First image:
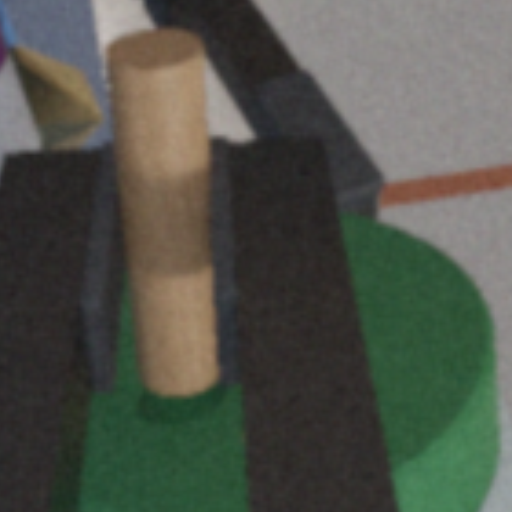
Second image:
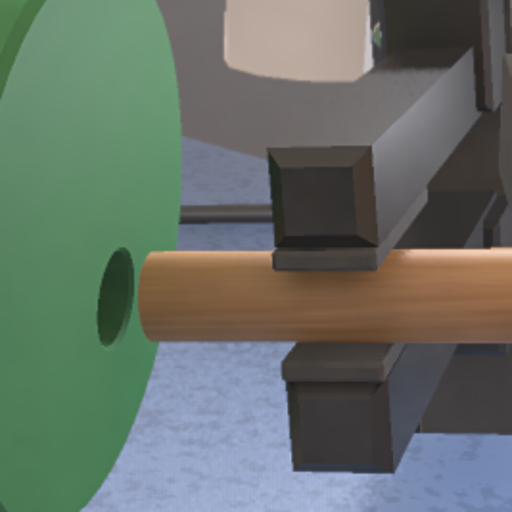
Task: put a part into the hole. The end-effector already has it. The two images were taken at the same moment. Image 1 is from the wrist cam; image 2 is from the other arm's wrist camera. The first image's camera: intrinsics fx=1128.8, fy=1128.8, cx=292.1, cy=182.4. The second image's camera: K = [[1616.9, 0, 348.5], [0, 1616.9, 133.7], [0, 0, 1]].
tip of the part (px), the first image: (180, 367)
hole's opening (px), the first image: (181, 390)
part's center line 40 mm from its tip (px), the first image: (154, 64)
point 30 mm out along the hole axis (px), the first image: (130, 184)
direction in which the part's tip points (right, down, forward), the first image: [0.01, 0.86, 0.51]
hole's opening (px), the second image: (116, 299)
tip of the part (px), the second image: (154, 296)
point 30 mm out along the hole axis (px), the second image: (378, 330)
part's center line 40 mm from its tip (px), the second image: (510, 295)
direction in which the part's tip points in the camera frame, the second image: [-0.97, 0.02, 0.23]
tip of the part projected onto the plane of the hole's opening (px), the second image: (118, 292)
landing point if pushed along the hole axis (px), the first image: (186, 393)
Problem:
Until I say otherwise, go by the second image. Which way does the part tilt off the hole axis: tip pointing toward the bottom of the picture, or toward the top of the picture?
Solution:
down
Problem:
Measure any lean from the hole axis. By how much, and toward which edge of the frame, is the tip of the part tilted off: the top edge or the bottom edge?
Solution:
6° toward the bottom edge
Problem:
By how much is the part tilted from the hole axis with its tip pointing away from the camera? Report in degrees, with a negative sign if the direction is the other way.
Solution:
2
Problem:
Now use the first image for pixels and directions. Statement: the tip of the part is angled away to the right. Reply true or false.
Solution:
false
